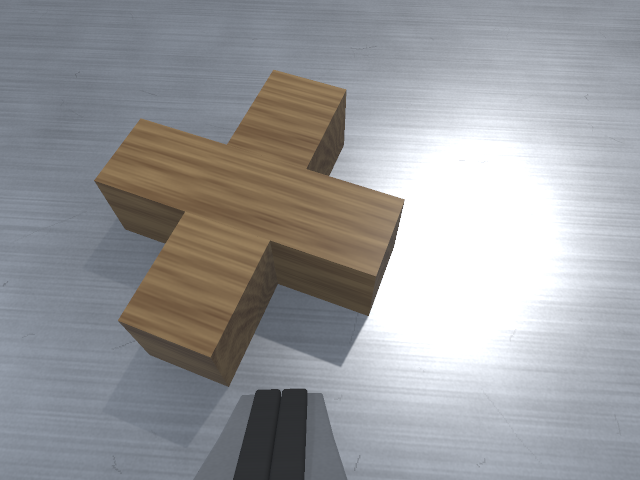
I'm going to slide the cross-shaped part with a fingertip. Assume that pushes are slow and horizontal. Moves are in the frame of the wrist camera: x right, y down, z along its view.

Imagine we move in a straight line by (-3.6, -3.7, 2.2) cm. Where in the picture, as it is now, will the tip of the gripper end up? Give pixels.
(164, 265)

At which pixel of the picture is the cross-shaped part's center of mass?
(252, 215)

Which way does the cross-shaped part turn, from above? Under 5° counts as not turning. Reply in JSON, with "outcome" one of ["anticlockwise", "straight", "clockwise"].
{"outcome": "clockwise"}
